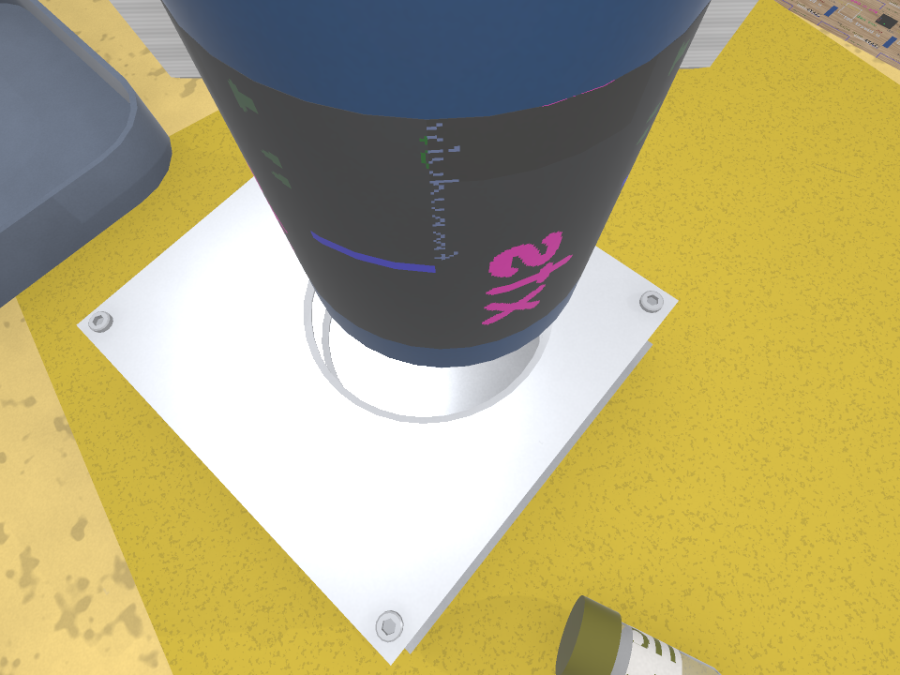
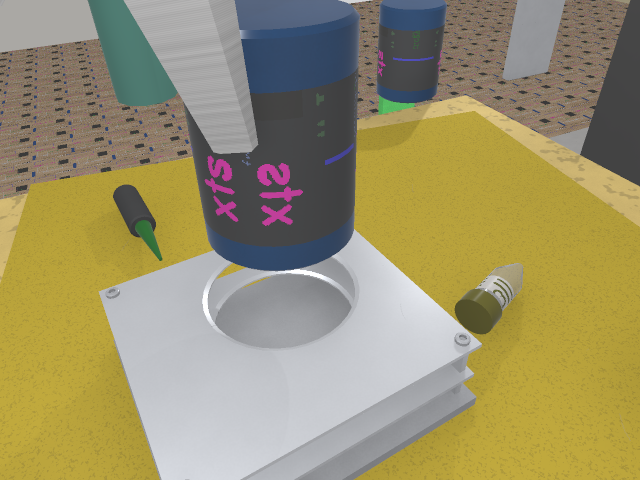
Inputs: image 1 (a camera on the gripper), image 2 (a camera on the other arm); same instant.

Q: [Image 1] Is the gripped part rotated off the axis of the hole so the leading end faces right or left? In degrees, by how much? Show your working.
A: Leading end at (445, 241)
50 mm back along its center line: (441, 57)
If it were straight, that would be at (424, 57)
The difference has a component of 16.2 px right
At about 6.85 px/mm, that's 16.2 / 6.85 = 2.4 mm
Its rear end leans asin(2.4 / 50) = 3° that way, so its leading end points left
Answer: Left, 3°

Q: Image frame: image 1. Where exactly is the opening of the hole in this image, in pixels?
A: (427, 299)

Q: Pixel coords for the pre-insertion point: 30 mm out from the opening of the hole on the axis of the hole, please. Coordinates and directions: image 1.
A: (416, 243)

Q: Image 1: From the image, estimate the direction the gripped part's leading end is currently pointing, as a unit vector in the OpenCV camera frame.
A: [0.00, 0.38, 0.92]

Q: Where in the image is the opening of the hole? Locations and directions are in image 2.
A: (281, 289)

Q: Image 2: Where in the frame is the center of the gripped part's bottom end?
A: (281, 228)

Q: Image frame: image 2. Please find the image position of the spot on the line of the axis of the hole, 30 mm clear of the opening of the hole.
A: (275, 237)

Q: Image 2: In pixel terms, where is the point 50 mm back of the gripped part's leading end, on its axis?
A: (273, 118)

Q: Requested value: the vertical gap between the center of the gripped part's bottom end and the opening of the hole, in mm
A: 29.9 mm

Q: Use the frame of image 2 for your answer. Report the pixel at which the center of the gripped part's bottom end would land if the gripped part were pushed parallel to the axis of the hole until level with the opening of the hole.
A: (286, 279)

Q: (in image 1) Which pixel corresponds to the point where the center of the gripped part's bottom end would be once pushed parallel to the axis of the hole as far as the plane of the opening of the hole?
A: (451, 297)
